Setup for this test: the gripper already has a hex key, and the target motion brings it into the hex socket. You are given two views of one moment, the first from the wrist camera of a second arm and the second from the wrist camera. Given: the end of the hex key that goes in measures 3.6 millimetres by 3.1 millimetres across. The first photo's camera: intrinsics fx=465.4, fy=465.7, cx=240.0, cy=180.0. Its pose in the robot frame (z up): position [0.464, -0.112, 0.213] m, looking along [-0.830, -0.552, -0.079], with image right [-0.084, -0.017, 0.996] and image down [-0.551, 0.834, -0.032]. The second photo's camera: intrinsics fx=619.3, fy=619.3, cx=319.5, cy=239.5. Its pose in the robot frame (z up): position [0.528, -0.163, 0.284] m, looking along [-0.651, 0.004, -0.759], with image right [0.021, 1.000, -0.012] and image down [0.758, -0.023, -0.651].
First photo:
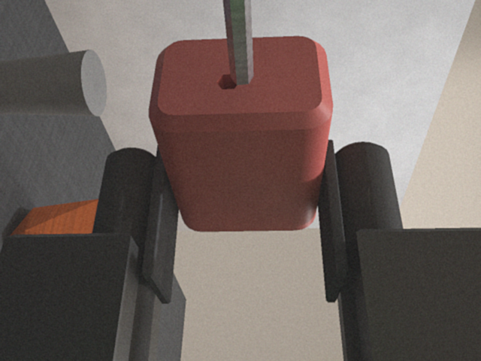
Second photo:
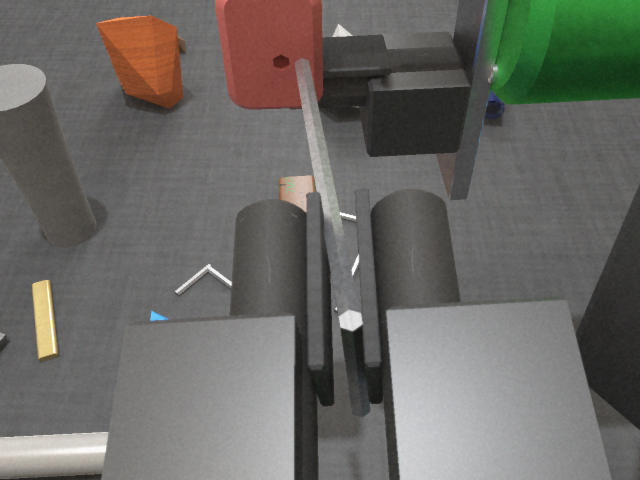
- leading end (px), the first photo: (242, 77)
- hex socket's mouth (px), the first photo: (228, 81)
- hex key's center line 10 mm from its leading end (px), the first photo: (238, 29)
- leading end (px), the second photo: (302, 64)
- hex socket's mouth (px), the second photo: (281, 62)
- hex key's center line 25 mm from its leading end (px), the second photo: (315, 136)
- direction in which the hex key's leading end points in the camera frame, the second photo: [-0.12, -0.73, 0.68]
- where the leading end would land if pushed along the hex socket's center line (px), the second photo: (302, 51)
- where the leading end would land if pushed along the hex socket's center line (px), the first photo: (243, 101)
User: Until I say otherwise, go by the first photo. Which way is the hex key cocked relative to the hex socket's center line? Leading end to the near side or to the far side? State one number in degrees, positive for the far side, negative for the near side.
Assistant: 5.8
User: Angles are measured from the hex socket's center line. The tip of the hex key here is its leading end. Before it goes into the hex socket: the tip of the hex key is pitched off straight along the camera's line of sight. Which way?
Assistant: Away from the lens
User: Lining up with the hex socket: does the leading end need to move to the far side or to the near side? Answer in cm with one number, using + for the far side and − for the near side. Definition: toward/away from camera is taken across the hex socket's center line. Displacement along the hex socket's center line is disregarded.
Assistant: 0.49
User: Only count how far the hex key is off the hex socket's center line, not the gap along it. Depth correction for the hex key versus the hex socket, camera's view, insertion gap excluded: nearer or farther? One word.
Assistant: farther
